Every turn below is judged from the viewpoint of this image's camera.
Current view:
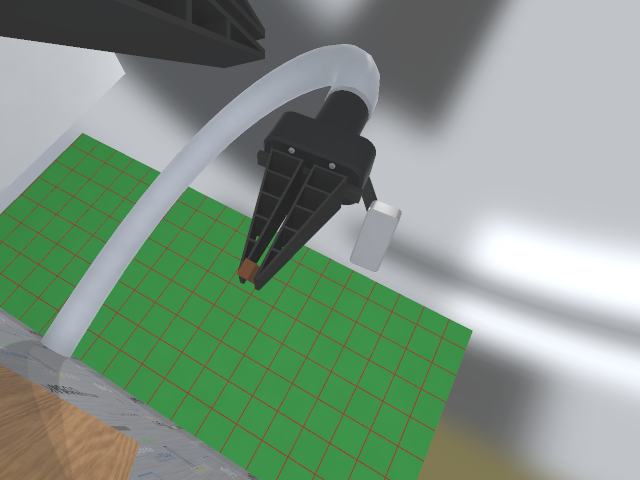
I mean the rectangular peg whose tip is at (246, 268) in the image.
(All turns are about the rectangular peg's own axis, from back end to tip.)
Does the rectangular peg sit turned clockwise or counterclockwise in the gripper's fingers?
clockwise
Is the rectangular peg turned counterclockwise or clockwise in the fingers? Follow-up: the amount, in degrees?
clockwise, 5 degrees
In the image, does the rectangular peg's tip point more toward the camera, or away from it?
toward
